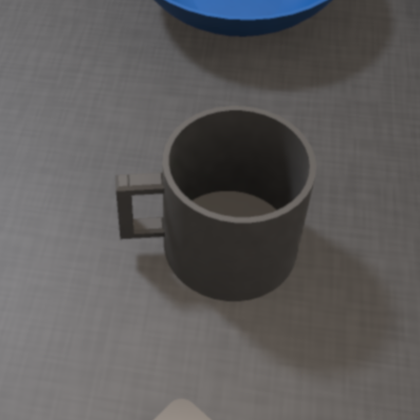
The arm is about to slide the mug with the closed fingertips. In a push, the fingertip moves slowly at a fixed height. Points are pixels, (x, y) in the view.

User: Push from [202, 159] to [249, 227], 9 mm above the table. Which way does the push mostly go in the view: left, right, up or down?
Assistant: down

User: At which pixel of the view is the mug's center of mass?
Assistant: [223, 212]

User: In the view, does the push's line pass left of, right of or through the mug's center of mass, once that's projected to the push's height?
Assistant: Right of it

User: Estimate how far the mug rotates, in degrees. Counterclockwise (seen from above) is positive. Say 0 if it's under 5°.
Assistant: -19
